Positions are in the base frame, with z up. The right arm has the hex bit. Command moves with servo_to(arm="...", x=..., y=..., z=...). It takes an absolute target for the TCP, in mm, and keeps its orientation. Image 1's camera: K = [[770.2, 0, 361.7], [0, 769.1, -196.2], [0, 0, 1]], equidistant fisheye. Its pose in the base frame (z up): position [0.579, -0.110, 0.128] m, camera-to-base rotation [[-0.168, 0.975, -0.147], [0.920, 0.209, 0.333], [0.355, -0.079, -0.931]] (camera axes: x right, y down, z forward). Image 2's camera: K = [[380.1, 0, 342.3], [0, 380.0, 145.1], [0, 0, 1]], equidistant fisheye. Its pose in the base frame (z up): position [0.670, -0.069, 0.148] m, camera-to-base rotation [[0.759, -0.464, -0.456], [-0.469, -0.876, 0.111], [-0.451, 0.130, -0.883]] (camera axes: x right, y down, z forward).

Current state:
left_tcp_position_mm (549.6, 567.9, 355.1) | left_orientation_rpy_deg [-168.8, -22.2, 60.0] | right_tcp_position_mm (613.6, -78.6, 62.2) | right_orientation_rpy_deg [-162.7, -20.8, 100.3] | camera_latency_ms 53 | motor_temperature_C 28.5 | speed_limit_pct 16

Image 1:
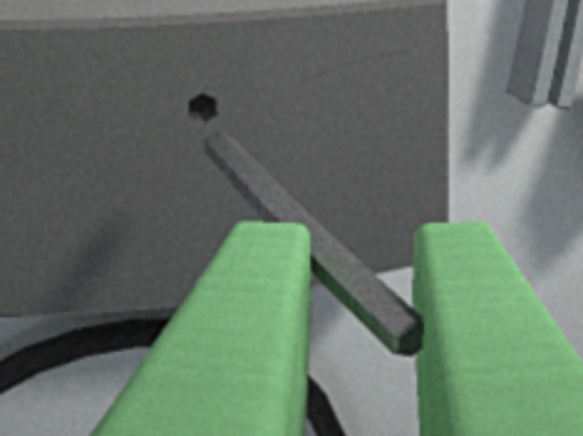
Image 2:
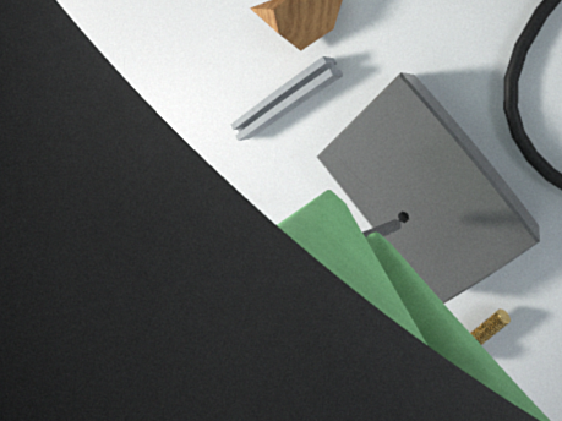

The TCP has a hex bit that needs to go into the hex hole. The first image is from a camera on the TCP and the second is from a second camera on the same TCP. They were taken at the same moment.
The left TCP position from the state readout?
(549.6, 567.9, 355.1)
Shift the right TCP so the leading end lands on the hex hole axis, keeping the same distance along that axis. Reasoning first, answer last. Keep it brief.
Now at (613.6, -78.6, 62.2)
Move by (-1.4, -0.2, 0.0)
x: 613.6 - 1.4 = 612.2
y: -78.6 - 0.2 = -78.8
z: 62.2 + 0.0 = 62.2
Answer: servo_to(arm="right", x=612.2, y=-78.8, z=62.2)
